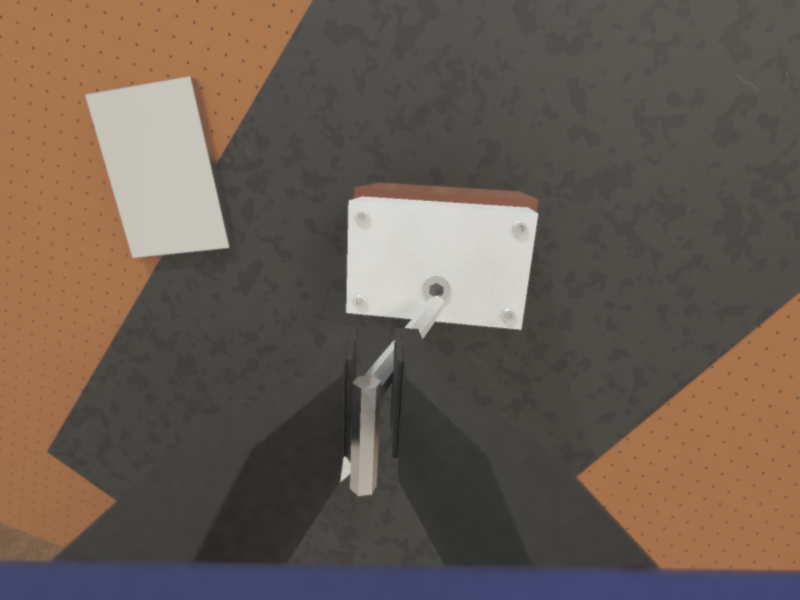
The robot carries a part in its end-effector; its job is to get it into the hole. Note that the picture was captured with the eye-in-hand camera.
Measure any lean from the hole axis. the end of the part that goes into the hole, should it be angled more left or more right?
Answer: left
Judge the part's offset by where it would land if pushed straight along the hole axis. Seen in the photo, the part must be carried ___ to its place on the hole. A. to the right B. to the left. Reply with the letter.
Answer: B
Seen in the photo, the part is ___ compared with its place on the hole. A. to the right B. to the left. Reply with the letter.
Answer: A
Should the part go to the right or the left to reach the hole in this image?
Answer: The left
